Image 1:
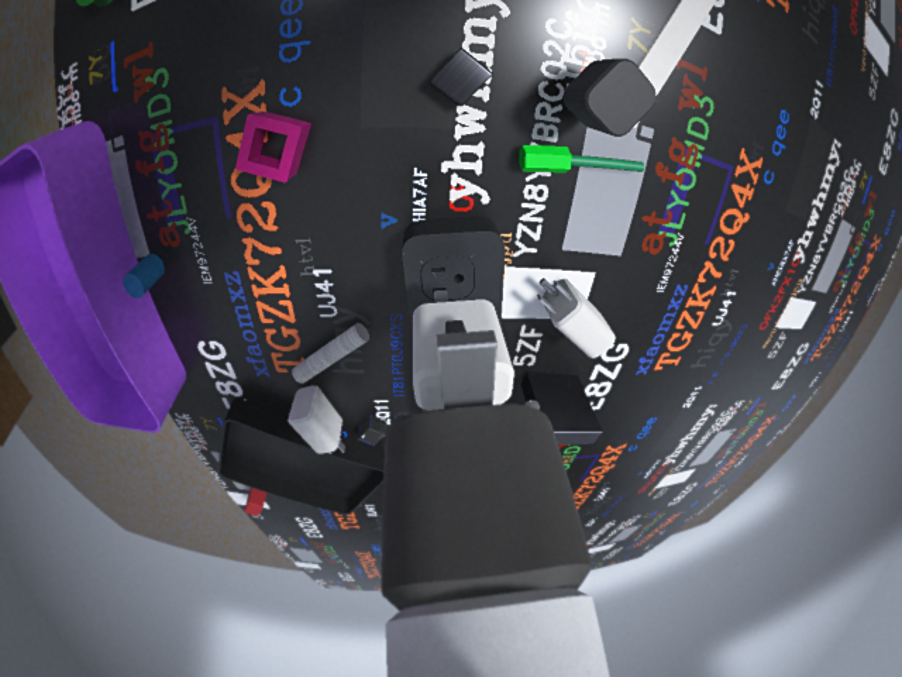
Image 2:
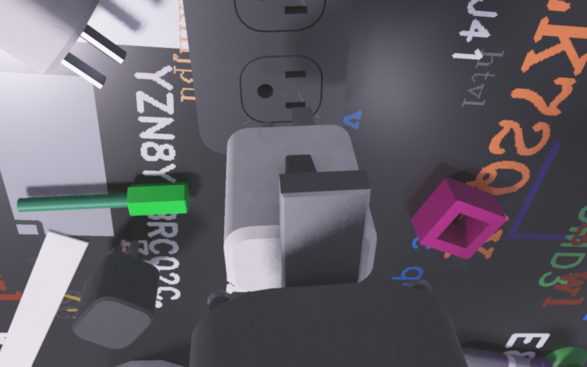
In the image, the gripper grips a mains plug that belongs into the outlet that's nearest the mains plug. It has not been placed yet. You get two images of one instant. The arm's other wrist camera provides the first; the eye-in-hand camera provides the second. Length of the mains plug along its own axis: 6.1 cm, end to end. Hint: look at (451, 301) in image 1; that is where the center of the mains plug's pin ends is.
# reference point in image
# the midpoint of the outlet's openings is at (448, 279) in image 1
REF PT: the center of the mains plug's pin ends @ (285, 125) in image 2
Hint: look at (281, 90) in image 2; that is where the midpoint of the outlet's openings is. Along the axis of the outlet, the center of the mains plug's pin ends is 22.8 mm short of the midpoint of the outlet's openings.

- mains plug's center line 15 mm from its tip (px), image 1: (454, 319)
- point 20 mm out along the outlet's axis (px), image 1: (450, 298)
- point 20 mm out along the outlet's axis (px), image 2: (285, 120)
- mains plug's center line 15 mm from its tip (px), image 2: (288, 152)
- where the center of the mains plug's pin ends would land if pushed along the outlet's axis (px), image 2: (281, 91)
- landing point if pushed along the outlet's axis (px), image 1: (448, 279)

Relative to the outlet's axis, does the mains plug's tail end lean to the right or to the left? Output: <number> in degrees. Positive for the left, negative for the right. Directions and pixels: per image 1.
0

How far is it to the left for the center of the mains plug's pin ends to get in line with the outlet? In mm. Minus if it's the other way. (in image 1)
0.1
